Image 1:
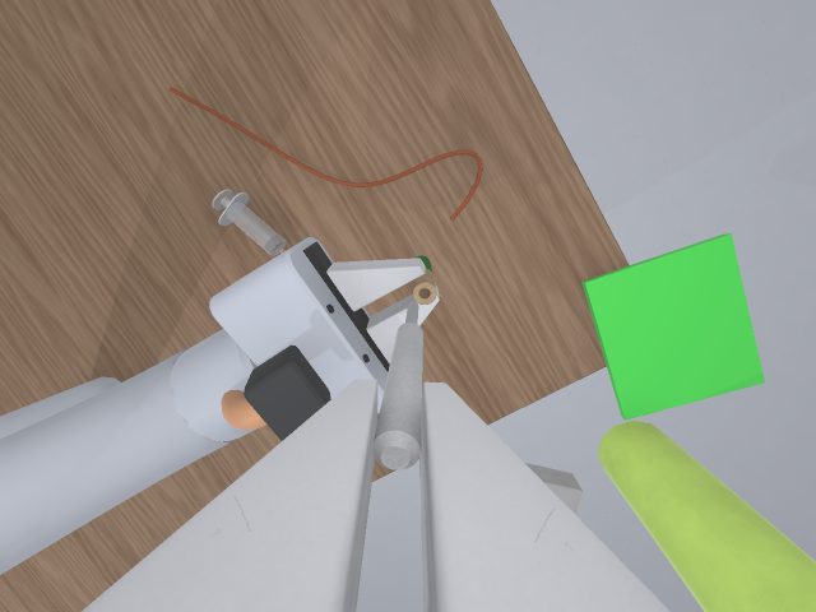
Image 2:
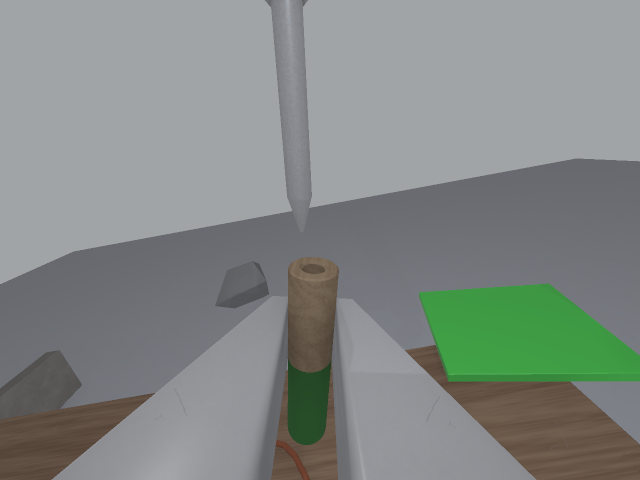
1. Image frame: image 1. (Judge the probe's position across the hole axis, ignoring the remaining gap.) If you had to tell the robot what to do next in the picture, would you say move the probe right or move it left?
I'd say move it right.

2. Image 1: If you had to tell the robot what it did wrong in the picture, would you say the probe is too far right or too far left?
I'd say it's too far left.

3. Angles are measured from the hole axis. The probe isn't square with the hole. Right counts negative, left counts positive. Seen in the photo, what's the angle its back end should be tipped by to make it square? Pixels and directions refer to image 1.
-2°

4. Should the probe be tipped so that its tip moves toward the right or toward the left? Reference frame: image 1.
Its tip should move toward the left.

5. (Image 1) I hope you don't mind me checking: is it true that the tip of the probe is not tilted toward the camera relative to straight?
Yes

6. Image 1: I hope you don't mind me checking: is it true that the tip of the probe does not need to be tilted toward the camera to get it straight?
No
